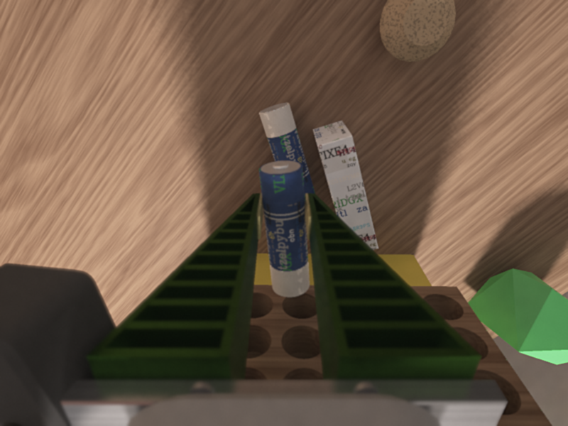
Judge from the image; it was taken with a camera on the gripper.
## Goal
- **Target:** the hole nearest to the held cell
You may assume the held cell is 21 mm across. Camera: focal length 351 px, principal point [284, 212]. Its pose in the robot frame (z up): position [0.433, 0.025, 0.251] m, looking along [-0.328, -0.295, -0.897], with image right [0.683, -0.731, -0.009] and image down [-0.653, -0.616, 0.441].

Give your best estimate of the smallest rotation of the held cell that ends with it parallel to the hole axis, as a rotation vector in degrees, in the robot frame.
[0, 0, -5]

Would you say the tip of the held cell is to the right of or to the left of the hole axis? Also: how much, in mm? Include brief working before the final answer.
Leading end at [290, 285], hole at [301, 305]
Gap along the axis ≈ 13.4 mm
Pushed straight in, it lands at [290, 304]
Its miss has a component of 10.6 px left
Scale that way ≈ 1.73 px/mm
Offset = 10.6 / 1.73 = 6.1 mm
Answer: left, 6.1 mm

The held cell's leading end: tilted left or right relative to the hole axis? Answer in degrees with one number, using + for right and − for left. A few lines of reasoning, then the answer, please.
Leading end at [290, 285]
50 mm back along its center line: [283, 204]
If it were straight, that would be at [292, 204]
The difference has a component of 8.2 px left
At about 2.0 px/mm, that's 8.2 / 2.0 = 4.1 mm
Its rear end leans asin(4.1 / 50) = 5° that way, so its leading end points right
Answer: +5

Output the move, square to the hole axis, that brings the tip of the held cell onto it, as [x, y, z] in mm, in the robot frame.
[4.1, -4.4, 0.9]

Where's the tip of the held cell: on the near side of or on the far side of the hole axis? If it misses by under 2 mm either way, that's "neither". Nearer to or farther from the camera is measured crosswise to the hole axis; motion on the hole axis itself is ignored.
neither

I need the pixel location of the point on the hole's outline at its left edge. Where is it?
[282, 304]

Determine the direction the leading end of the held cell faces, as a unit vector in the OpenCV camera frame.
[0.08, 0.90, 0.43]

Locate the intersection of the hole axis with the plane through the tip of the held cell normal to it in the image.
[301, 286]
